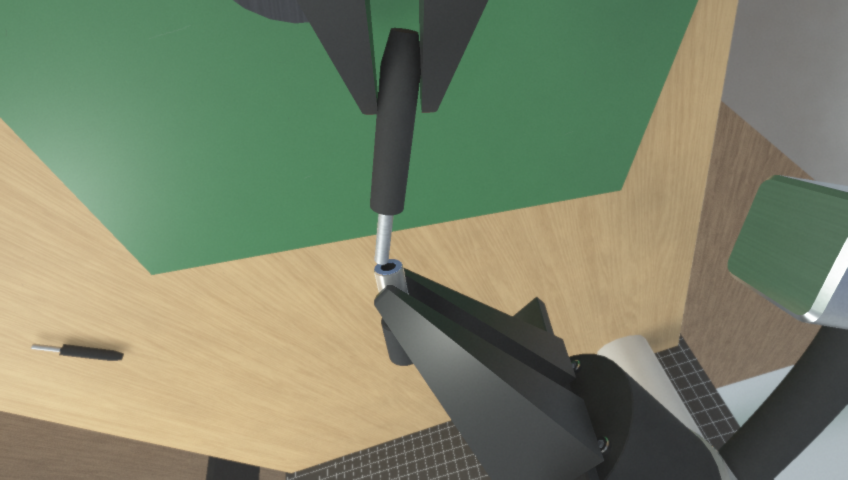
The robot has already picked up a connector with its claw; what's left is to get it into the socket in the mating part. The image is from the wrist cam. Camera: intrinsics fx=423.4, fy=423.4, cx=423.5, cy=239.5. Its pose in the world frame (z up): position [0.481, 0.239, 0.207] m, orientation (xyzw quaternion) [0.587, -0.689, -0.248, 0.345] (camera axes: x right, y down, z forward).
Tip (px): [381, 261]
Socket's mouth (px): [388, 266]
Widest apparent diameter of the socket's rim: 16 px
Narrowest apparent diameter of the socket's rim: 9 px
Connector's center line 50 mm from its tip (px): [399, 79]
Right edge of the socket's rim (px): [395, 264]
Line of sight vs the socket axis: 57°
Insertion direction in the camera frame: [0.13, 0.86, 0.50]
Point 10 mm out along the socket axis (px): [381, 236]
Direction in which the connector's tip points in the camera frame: [-0.14, 0.82, 0.55]
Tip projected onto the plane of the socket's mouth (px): [382, 267]
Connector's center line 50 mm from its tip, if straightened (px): [340, 76]

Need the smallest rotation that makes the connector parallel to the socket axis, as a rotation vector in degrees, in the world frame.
[5, 6, 14]

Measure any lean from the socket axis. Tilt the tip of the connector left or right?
Right

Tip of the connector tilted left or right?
Left

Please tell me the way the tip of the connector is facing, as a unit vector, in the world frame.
[-0.94, 0.25, 0.24]

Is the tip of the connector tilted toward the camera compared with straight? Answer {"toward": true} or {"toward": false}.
{"toward": false}

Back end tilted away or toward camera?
toward

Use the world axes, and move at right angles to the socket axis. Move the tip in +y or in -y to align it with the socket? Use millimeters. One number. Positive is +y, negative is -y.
-1.6
